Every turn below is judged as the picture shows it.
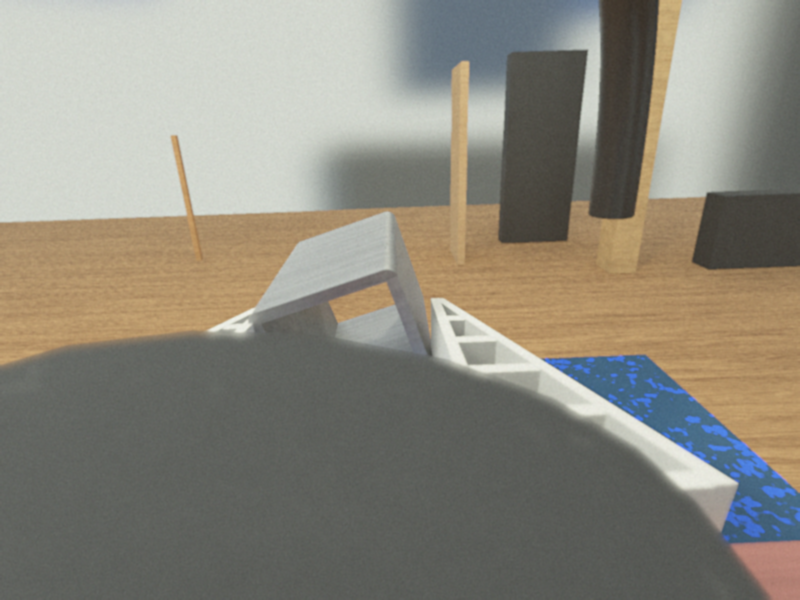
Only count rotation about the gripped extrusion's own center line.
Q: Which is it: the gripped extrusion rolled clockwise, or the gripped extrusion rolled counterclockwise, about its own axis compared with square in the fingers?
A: Counterclockwise
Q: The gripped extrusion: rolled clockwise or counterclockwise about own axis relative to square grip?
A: Counterclockwise
